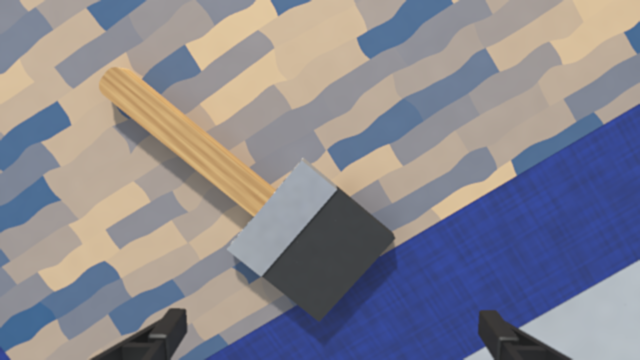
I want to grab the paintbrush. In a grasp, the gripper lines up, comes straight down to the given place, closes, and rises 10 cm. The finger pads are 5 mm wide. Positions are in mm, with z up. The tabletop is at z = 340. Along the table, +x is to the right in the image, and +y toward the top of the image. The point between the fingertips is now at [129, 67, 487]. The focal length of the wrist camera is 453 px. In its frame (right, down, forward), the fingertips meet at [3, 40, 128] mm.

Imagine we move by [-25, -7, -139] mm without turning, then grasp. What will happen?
A finger hits the paintbrush on the way in.

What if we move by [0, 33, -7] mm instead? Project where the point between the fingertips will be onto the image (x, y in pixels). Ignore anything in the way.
[332, 201]

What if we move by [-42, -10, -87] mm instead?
[242, 251]

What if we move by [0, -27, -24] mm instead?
[331, 359]

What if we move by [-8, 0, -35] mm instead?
[309, 274]
